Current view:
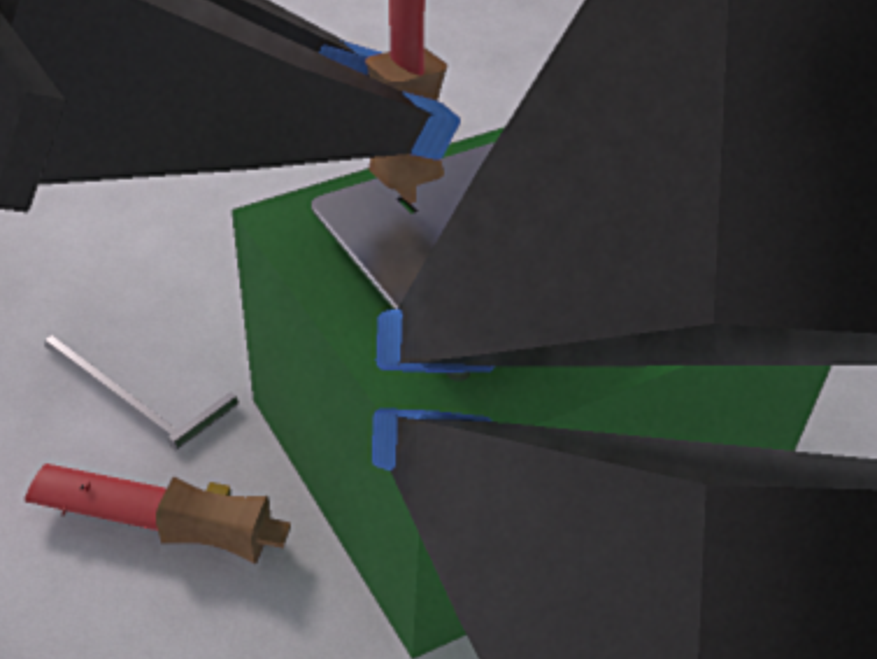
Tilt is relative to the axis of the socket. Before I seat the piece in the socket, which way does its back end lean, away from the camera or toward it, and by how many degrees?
Away from the camera, by 3 degrees.

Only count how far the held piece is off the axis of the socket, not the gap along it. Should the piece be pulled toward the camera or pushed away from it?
pushed

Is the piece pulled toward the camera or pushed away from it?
pulled
